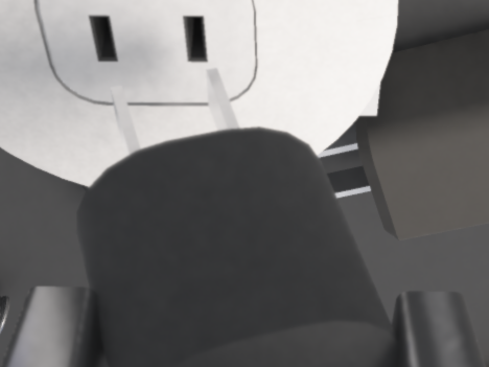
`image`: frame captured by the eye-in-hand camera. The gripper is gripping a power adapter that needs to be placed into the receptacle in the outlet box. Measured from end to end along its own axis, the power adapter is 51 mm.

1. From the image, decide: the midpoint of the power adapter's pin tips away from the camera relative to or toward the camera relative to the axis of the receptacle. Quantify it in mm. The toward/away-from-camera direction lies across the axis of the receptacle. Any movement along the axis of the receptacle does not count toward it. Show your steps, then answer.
Leading end at (165, 94), receptacle at (149, 39)
Gap along the axis ≈ 9.8 mm
Pushed straight in, it lands at (170, 45)
Its miss has a component of 2.8 px away from the camera
Scale that way ≈ 5.9 px/mm
Offset = 2.8 / 5.9 = 0.5 mm
Final answer: away, 0.5 mm
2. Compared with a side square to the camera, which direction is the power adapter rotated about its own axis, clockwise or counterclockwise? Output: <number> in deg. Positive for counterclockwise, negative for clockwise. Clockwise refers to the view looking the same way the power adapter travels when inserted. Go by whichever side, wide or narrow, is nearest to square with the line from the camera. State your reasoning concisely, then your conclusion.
Across its leading end, its midline runs from (113, 103) to (217, 84)
Square to the camera, that would run from (114, 109) to (216, 78)
So it's rolled about 9° clockwise
Final answer: -9
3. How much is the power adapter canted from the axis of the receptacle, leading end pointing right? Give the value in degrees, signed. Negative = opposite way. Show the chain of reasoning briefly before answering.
Leading end at (165, 94)
30 mm back along its center line: (223, 267)
If it were straight, that would be at (147, 271)
The difference has a component of 75.1 px right
At about 8.64 px/mm, that's 75.1 / 8.64 = 8.7 mm
Its back end leans asin(8.7 / 30) = 17° that way, so its leading end points left
Final answer: -17
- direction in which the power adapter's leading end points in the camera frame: [-0.29, -0.82, 0.49]
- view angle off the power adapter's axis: 43°
